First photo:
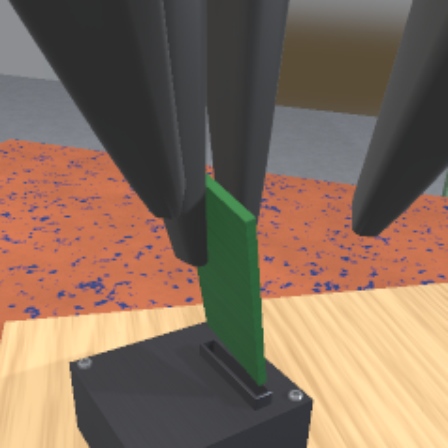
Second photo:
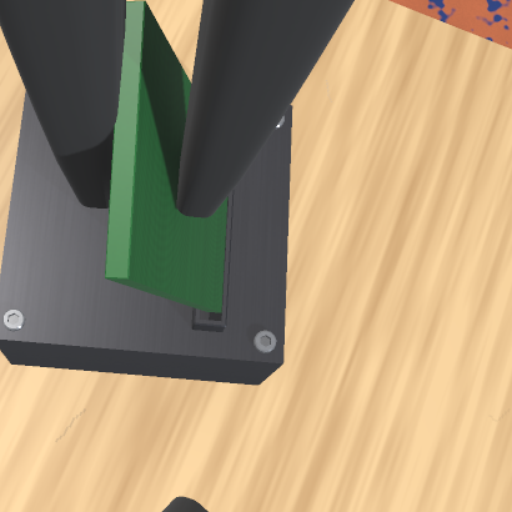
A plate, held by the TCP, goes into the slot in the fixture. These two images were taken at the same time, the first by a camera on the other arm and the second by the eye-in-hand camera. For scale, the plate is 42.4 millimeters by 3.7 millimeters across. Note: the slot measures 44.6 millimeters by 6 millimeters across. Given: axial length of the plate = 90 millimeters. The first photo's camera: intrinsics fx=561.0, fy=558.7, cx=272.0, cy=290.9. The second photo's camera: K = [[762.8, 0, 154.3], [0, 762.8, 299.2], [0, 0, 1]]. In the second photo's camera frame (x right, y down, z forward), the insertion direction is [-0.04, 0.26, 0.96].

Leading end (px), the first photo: x=235, y=351
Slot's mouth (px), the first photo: x=234, y=365
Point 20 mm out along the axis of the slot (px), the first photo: x=235, y=328
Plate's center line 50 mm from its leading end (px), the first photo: x=225, y=272
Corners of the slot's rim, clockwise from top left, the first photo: x=203, y=343, x=214, y=339, x=268, y=390, x=257, y=395
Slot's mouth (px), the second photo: x=215, y=241
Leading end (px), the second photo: x=219, y=232
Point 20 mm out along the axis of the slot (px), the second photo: x=225, y=214
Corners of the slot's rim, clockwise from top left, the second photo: x=209, y=165, x=230, y=167, x=221, y=321, x=199, y=319
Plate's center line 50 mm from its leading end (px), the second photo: x=179, y=193
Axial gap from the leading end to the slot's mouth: 8.0 mm
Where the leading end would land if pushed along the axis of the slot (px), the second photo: x=215, y=242
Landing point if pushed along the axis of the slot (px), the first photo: x=234, y=366
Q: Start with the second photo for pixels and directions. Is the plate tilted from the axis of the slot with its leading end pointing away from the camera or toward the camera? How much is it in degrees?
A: Away, 16°
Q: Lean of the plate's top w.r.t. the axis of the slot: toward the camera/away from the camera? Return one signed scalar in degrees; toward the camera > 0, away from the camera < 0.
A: 16
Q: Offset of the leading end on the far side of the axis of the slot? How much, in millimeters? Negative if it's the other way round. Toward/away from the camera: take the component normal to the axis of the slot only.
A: -0.3
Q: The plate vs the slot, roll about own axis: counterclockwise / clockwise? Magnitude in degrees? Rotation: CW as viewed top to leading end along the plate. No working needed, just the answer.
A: 0°
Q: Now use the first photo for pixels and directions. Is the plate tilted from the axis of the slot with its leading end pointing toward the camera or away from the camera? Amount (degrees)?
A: Away, 19°
